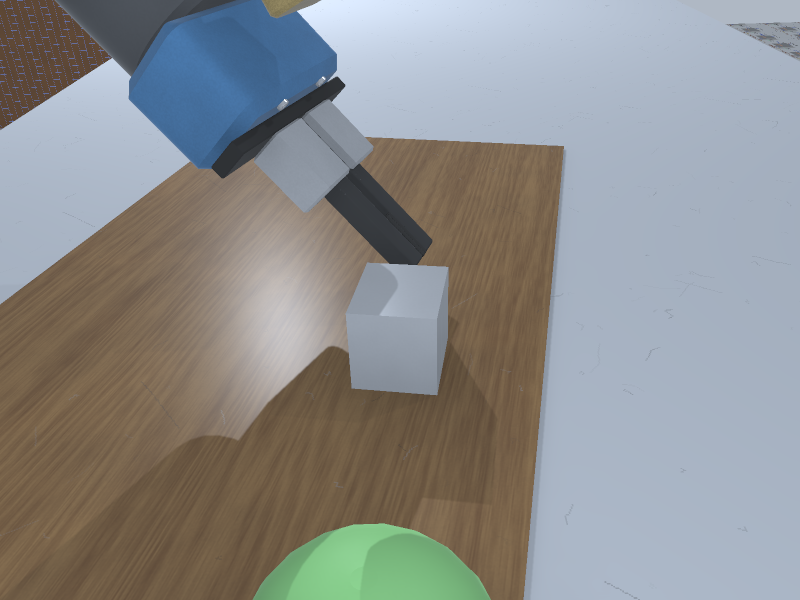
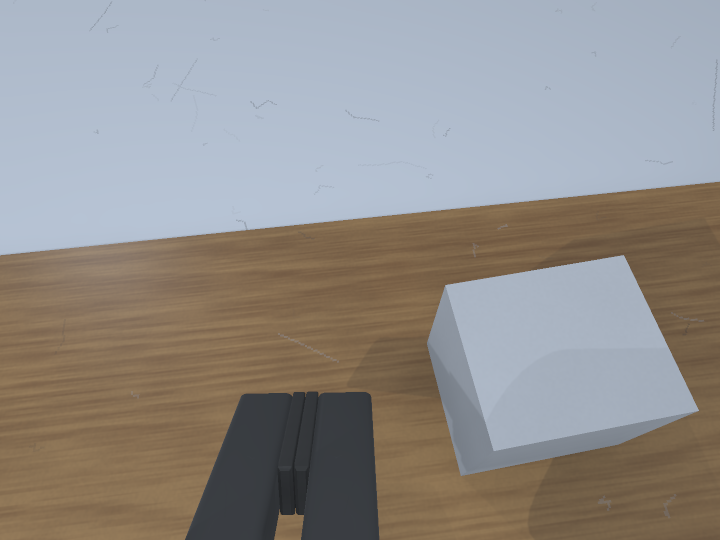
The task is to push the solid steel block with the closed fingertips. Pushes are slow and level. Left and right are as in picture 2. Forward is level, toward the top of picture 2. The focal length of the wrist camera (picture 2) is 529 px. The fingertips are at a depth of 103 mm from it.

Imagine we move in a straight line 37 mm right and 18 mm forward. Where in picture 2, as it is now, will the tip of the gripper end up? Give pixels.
[489, 324]

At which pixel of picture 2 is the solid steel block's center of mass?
[538, 371]

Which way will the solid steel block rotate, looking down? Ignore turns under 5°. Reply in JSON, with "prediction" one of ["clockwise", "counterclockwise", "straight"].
{"prediction": "clockwise"}

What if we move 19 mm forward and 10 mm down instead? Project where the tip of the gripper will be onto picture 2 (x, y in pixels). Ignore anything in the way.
[314, 338]

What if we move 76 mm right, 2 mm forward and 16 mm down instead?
[655, 420]
